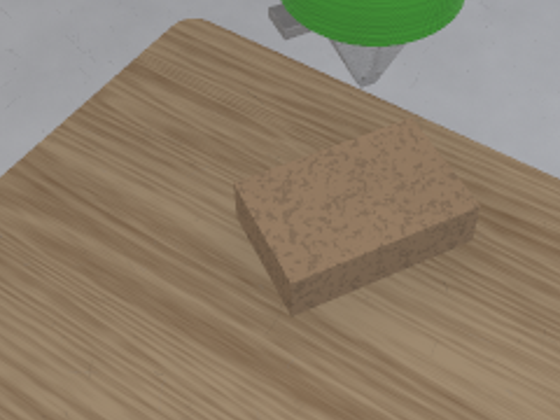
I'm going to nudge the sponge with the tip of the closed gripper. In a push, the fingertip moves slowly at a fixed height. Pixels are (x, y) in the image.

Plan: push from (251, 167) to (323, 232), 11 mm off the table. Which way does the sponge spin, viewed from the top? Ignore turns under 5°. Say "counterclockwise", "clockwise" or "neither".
counterclockwise
